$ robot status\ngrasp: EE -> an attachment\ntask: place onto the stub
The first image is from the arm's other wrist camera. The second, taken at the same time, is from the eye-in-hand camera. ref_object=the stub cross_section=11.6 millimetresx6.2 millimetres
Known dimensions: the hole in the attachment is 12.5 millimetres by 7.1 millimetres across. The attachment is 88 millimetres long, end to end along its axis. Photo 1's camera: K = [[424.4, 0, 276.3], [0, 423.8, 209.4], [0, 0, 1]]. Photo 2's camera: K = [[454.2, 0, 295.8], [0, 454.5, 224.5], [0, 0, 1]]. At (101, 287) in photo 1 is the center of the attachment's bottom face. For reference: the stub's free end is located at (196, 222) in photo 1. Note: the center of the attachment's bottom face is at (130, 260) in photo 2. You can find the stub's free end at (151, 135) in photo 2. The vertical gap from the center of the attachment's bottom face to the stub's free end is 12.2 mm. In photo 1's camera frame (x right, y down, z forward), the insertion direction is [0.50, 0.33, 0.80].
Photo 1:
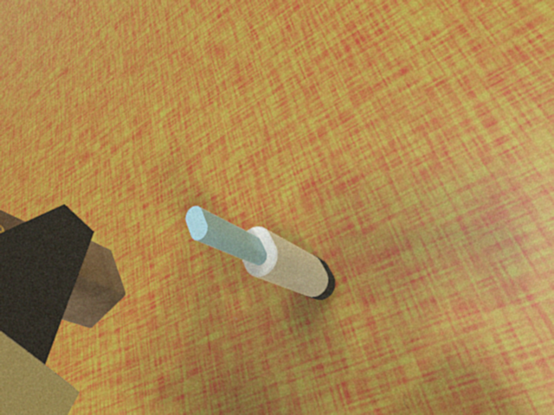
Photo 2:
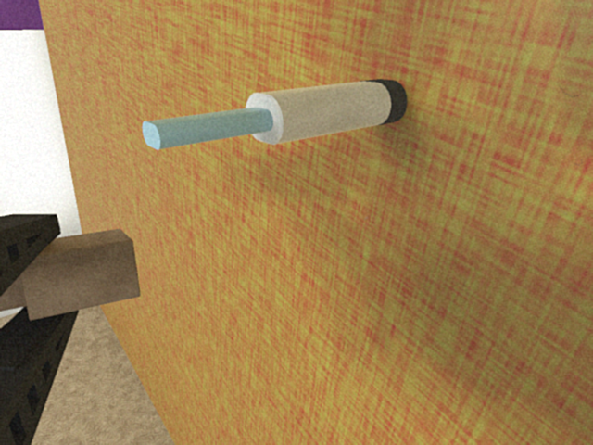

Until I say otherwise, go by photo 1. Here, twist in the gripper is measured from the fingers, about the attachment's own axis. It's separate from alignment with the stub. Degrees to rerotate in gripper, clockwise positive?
+13.2°
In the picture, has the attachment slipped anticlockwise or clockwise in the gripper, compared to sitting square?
anticlockwise
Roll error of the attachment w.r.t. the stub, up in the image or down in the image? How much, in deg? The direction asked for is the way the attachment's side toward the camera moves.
Up, 11.7°
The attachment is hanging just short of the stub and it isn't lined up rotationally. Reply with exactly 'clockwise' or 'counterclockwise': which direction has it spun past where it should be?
counterclockwise
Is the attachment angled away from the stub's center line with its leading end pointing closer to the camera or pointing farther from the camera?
Closer
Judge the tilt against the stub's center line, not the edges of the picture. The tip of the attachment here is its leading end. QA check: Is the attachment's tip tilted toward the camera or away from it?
The tip is tilted 3.2° toward the camera.
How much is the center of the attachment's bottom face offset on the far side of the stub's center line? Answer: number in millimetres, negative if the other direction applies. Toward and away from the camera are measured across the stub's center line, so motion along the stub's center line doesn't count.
13.7
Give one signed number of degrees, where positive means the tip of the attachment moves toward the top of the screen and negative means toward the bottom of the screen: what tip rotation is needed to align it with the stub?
8.0
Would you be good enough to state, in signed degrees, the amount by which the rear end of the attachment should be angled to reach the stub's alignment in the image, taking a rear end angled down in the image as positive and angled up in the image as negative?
+8.0°
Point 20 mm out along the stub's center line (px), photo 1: (145, 199)
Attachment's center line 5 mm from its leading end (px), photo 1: (86, 281)
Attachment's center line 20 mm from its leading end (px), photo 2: (37, 277)
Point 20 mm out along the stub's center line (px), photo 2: (64, 148)
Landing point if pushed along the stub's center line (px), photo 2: (176, 246)
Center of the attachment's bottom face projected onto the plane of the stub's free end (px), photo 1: (135, 294)
